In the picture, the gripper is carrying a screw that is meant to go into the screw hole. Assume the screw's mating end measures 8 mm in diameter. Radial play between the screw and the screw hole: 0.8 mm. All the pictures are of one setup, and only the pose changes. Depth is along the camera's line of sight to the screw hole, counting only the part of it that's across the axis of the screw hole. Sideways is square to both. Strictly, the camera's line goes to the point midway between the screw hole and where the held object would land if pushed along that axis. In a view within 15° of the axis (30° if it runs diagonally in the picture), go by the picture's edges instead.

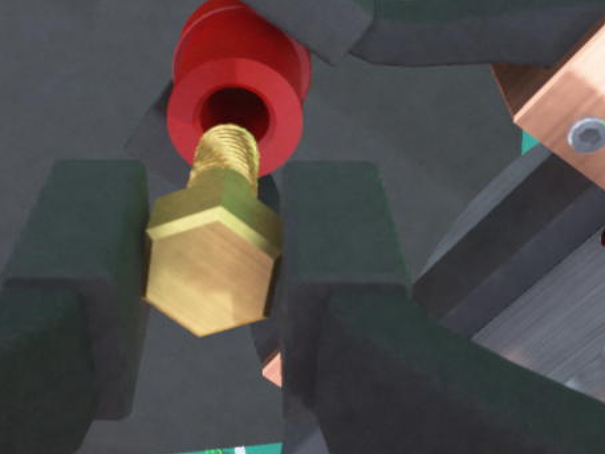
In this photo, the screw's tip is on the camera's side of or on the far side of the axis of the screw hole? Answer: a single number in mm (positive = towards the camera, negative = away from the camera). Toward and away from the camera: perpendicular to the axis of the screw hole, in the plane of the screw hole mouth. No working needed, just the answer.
0.1

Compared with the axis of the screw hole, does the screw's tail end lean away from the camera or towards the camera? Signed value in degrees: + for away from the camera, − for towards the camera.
-5
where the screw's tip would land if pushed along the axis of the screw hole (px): (232, 121)
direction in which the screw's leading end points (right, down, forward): [0.08, -0.46, 0.89]

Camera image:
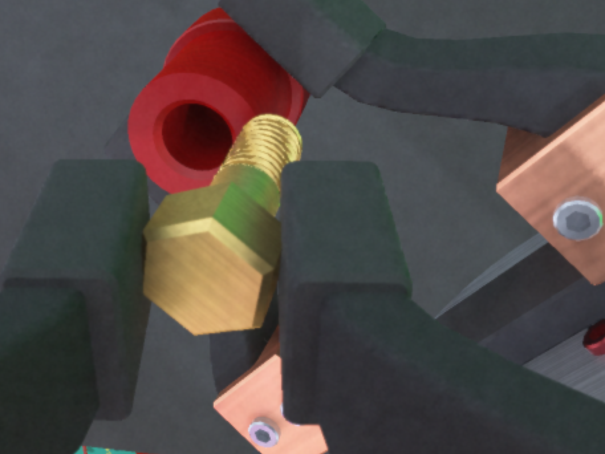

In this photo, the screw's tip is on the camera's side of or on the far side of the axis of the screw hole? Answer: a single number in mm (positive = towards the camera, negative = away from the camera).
6.0

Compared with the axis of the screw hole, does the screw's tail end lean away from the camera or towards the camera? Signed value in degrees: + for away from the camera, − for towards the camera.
1
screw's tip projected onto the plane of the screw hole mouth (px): (272, 141)
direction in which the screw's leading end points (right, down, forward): [0.29, -0.52, 0.80]

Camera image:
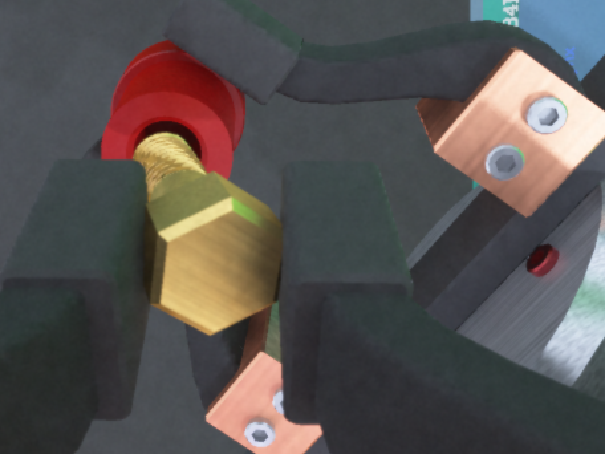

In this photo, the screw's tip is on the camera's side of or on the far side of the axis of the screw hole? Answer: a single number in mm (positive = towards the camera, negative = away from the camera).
3.2

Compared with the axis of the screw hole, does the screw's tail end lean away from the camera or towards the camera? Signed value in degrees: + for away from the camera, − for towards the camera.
-6
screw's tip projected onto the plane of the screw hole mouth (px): (170, 134)
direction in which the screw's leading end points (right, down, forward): [-0.25, -0.40, 0.88]

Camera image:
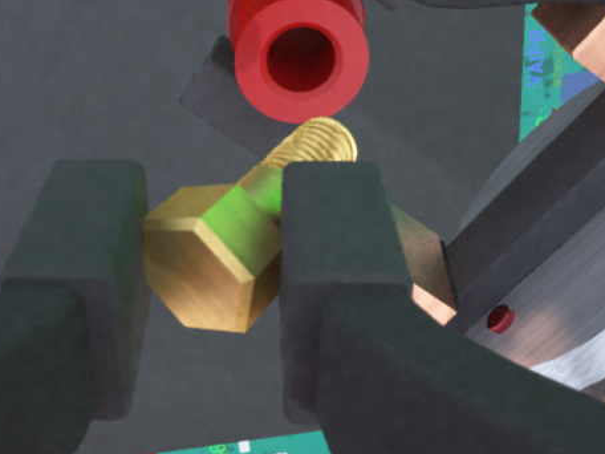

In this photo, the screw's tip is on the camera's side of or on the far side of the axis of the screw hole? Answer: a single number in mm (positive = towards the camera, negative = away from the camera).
-4.0
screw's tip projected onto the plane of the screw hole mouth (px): (317, 86)
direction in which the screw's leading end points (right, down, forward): [0.55, -0.49, 0.68]
